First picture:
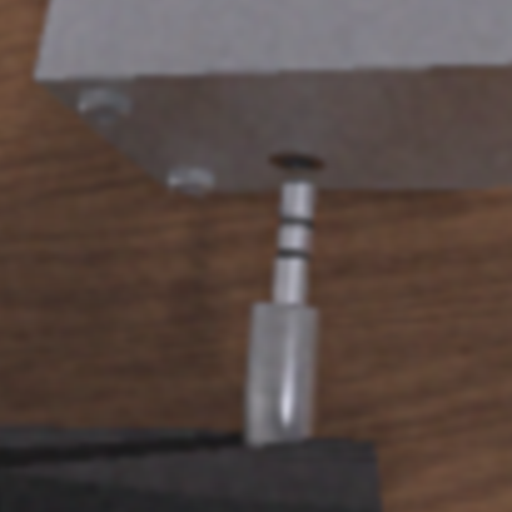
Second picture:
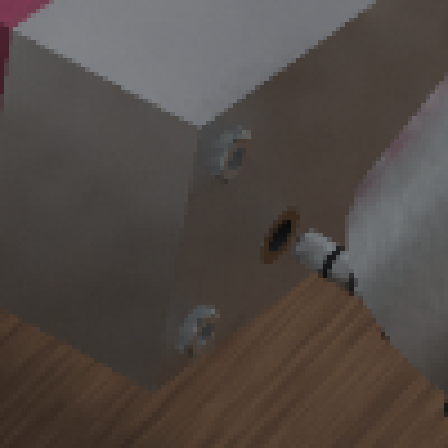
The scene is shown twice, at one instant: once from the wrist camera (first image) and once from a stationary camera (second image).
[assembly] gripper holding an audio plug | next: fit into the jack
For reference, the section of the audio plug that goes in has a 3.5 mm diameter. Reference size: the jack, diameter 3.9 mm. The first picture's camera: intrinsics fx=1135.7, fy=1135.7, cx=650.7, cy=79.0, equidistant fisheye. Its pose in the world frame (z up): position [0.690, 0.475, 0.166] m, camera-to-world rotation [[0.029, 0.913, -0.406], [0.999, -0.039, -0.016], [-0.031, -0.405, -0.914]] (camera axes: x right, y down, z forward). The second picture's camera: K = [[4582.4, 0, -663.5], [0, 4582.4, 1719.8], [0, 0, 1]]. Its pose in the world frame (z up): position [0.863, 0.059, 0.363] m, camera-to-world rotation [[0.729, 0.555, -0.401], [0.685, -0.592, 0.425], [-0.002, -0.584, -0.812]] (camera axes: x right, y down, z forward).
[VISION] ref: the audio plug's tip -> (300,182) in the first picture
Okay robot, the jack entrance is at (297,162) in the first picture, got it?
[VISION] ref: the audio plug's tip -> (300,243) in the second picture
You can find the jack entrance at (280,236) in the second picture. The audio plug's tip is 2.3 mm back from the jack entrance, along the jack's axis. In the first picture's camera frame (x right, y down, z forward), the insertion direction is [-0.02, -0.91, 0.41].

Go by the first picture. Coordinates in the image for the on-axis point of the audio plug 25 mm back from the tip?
(282,415)
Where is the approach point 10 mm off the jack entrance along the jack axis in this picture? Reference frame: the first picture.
(289,251)
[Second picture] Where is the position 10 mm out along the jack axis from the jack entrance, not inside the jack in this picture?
(355,276)
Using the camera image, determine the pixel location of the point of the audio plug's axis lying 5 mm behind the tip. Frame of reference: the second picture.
(337,265)
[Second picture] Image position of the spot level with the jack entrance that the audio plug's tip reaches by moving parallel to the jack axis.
(283,233)
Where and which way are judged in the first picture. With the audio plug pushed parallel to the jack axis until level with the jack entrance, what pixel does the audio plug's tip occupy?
(302,162)
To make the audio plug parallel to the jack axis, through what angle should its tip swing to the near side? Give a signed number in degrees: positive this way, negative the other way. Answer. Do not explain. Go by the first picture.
-2.5
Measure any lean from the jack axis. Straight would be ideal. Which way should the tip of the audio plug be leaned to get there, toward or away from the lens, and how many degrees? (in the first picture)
Away from the lens, 2.5°
